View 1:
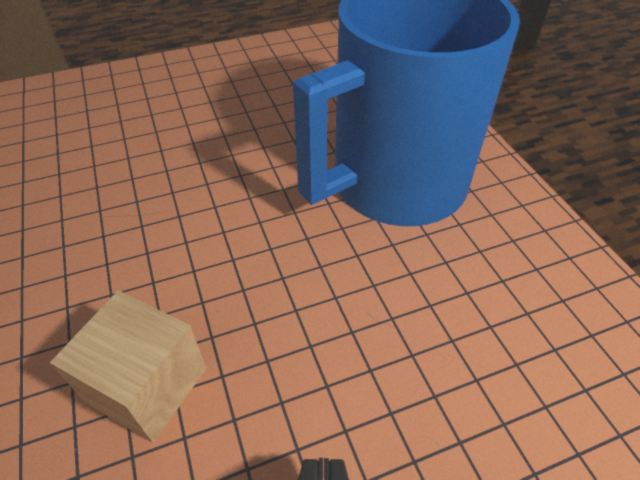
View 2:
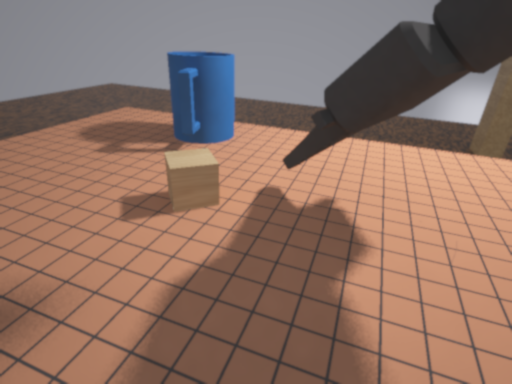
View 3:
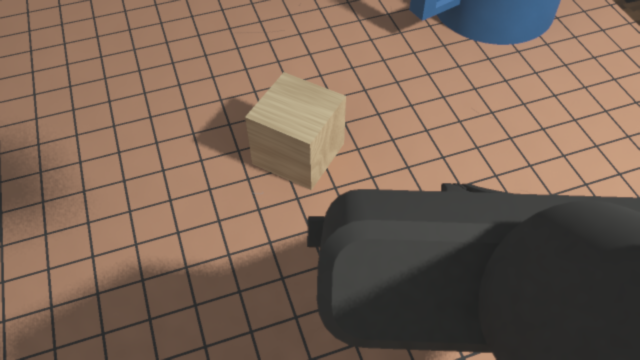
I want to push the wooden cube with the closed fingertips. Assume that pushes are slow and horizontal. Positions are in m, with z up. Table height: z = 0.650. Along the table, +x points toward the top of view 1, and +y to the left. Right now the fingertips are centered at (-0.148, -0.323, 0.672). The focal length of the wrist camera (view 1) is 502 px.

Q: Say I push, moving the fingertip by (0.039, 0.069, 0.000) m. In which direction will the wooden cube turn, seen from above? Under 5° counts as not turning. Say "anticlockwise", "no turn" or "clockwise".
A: no turn

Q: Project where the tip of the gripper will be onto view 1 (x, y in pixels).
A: (139, 363)

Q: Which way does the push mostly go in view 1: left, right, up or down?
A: left

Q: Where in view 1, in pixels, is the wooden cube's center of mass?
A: (135, 365)

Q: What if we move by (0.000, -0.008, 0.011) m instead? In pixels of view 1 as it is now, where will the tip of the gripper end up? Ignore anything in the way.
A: (350, 461)

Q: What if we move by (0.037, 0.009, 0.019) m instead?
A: (298, 342)

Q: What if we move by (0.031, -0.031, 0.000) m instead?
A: (408, 382)

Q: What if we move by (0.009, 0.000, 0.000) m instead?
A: (323, 444)

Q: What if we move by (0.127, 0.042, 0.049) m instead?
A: (222, 114)
